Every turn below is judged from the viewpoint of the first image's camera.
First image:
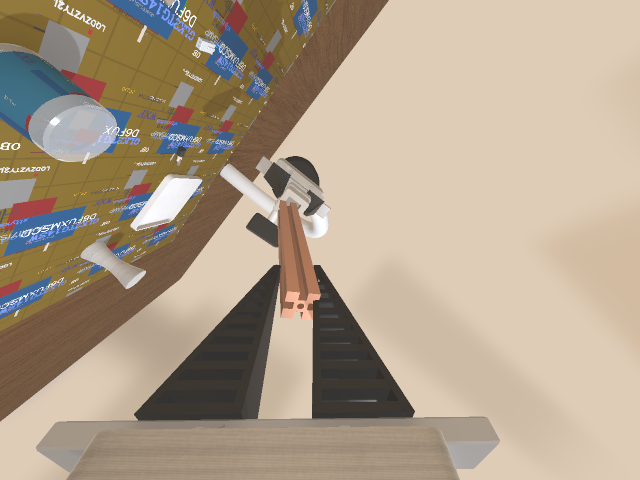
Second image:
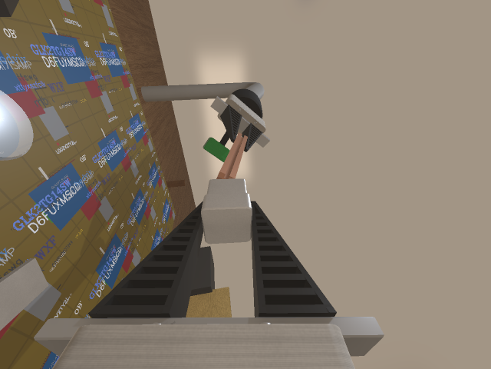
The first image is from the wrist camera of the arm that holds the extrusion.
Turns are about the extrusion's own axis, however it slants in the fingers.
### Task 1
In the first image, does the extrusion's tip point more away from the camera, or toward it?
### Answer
away

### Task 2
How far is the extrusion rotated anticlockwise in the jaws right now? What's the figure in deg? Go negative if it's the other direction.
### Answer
-13
